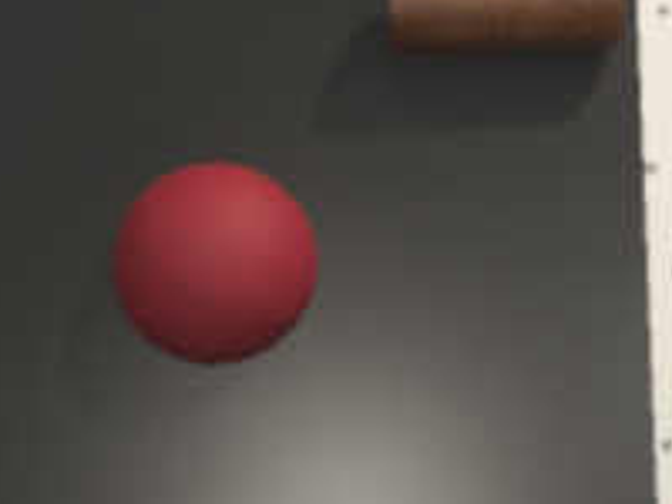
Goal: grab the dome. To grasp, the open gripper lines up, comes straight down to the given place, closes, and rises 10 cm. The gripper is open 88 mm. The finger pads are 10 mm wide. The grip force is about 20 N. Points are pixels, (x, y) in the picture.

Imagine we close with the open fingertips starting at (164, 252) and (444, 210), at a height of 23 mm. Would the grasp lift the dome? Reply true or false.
false
